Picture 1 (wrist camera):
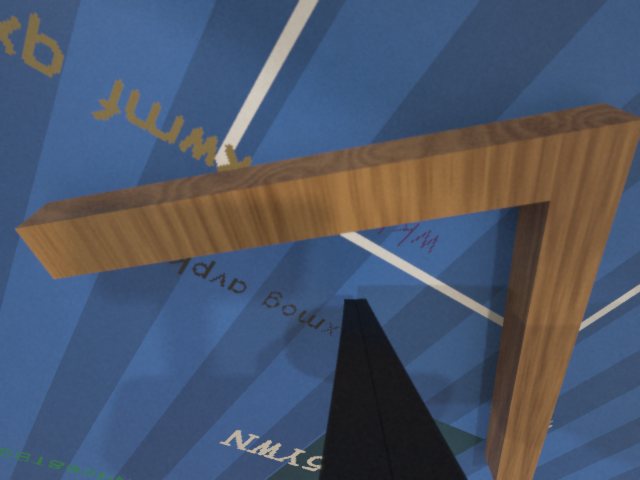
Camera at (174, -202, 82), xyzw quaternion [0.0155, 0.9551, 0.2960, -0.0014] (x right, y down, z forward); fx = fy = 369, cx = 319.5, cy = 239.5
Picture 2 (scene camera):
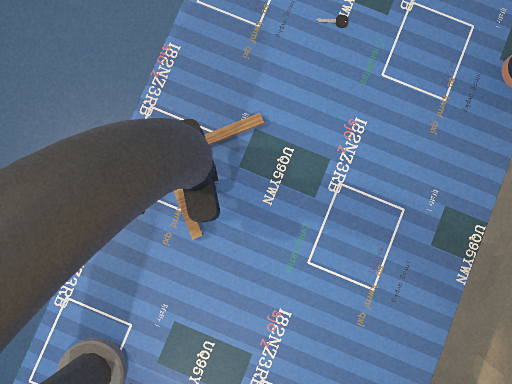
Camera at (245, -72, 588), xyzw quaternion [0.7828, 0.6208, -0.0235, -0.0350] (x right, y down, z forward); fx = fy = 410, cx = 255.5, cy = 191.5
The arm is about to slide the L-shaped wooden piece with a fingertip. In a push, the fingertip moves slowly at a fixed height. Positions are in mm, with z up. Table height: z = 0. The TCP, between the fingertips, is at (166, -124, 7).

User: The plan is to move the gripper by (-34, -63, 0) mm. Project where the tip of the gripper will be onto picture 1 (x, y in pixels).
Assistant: (539, 75)

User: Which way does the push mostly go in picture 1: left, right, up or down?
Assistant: up

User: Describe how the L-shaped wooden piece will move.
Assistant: It slides, and turns clockwise by about 15° (seen from above).

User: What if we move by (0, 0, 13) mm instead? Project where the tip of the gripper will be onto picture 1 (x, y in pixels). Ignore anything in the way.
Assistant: (358, 351)

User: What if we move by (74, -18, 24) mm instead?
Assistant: (8, 347)
